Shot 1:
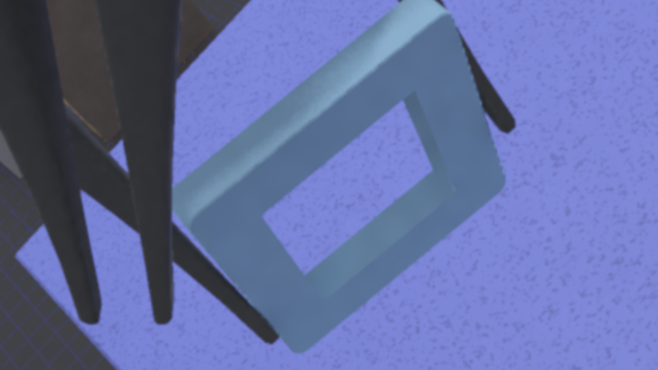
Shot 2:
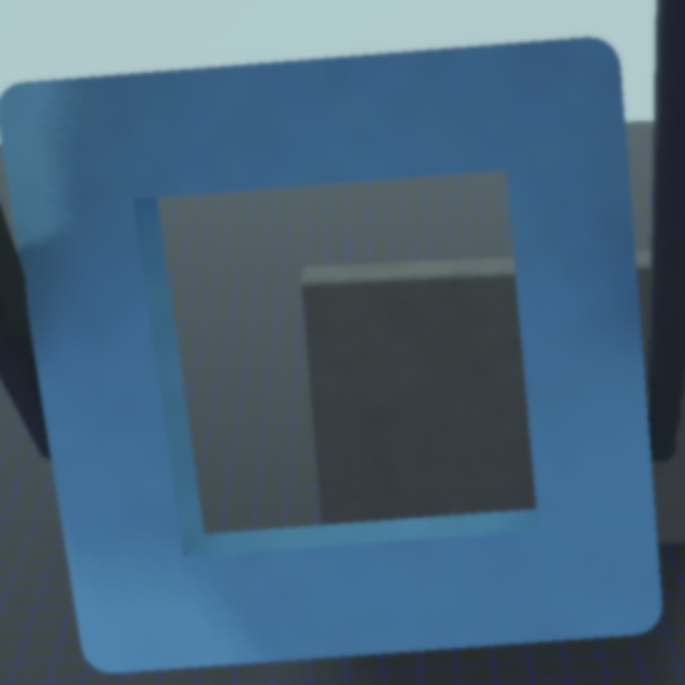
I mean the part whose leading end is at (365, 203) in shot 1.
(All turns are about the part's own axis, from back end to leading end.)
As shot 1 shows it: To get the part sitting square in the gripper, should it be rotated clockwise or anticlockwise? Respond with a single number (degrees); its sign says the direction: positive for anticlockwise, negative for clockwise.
+4

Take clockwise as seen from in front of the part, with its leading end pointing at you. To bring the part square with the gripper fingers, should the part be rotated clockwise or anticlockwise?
anticlockwise

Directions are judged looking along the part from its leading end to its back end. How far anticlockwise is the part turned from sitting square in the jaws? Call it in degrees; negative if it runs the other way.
-4

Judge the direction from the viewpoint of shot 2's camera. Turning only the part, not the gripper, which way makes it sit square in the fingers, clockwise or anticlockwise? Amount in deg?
clockwise, 4°
